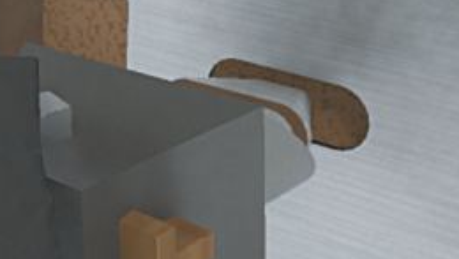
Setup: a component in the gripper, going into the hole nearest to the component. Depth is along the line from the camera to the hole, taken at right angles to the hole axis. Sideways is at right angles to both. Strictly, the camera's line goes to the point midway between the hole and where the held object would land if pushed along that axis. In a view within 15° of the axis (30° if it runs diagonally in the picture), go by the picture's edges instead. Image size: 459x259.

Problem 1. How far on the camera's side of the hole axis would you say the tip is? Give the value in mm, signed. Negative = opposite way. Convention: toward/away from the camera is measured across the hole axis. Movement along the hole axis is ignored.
2.3
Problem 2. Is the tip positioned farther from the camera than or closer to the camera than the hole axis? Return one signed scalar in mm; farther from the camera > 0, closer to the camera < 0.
-2.3
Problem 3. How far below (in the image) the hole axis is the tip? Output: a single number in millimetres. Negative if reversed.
-1.3
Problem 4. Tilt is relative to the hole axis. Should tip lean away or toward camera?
away
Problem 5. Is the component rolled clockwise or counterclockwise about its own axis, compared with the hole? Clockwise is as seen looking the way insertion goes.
Counterclockwise
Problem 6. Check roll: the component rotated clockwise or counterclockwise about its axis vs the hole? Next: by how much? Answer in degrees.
5° counterclockwise
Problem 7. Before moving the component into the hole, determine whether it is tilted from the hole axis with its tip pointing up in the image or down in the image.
Down
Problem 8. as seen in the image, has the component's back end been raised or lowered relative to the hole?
it's been raised.
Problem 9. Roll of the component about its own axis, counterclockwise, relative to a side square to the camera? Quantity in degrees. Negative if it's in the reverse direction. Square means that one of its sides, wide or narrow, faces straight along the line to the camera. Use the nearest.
-33
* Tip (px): (279, 96)
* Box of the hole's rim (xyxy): [208, 58, 369, 151]
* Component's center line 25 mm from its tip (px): (184, 140)
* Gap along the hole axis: 3.7 mm
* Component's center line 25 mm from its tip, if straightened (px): (207, 148)
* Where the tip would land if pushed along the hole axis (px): (288, 90)
